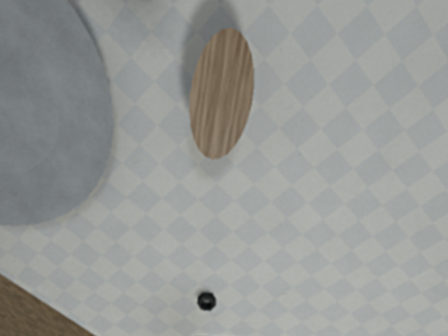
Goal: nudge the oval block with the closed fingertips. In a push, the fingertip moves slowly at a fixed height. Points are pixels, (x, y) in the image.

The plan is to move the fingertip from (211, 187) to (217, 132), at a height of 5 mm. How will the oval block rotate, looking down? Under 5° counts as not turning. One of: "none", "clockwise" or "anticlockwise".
none
